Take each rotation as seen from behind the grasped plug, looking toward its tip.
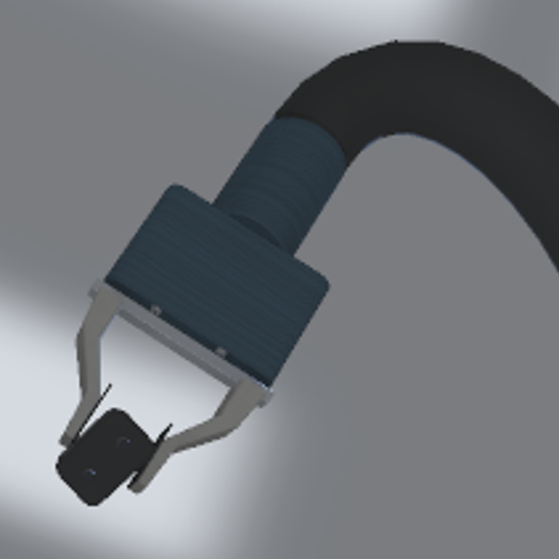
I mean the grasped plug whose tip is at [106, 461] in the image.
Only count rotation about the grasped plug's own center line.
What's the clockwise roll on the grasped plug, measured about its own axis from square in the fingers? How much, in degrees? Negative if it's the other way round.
-13.8
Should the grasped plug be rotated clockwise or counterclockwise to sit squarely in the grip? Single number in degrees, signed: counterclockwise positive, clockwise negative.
-13.8
